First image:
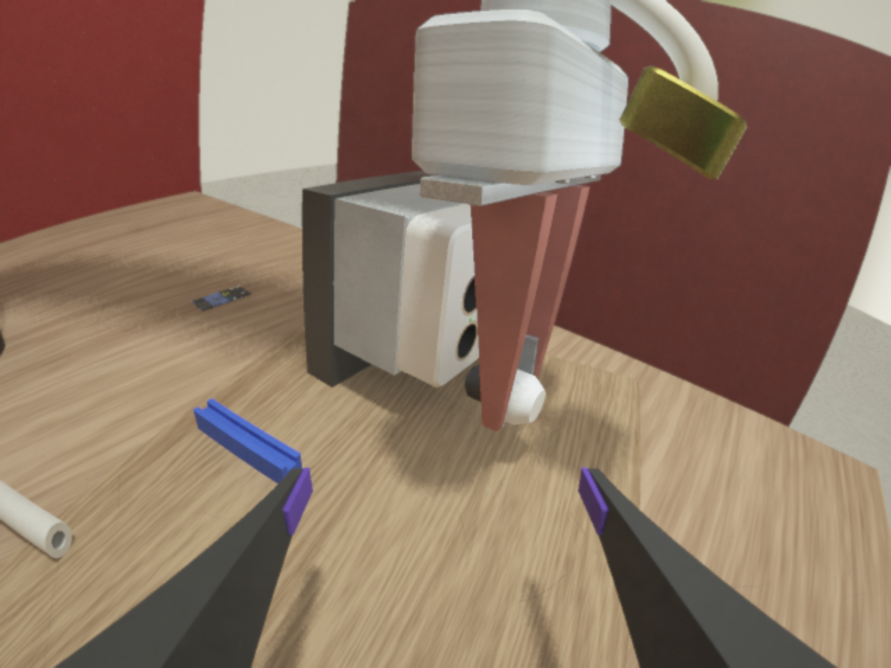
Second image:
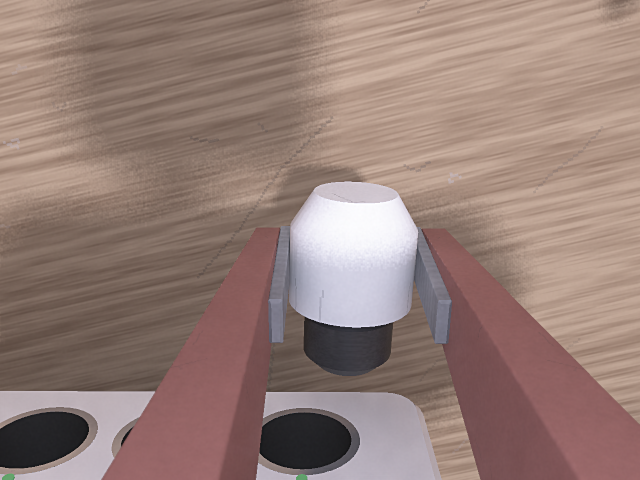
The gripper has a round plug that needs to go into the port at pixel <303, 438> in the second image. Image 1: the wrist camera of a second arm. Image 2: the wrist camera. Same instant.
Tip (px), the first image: (471, 377)
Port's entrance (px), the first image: (467, 341)
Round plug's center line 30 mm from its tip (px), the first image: (525, 401)
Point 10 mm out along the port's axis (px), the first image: (484, 348)
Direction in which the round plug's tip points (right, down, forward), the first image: [-0.81, -0.32, 0.49]
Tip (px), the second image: (346, 360)
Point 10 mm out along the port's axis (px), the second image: (303, 393)
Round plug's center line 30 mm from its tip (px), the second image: (354, 224)
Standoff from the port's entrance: 10.1 mm
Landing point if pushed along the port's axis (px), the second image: (345, 402)
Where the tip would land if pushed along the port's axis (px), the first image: (454, 370)
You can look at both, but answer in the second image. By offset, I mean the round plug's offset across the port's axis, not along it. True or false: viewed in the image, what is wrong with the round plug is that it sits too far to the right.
True
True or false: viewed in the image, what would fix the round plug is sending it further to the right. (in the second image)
False
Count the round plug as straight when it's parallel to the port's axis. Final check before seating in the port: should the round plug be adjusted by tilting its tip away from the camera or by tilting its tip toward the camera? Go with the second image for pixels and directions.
It should be adjusted by tilting its tip 2.2° toward the camera.
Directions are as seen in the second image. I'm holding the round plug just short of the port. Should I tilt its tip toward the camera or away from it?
Toward the camera.
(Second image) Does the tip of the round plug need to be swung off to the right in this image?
Yes.
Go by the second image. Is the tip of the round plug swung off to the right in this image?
No.
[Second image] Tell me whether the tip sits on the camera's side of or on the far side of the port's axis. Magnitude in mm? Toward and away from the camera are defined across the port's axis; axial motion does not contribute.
Far side, 13.4 mm
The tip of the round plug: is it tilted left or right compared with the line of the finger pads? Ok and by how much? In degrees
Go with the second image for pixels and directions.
Left, 1.8°
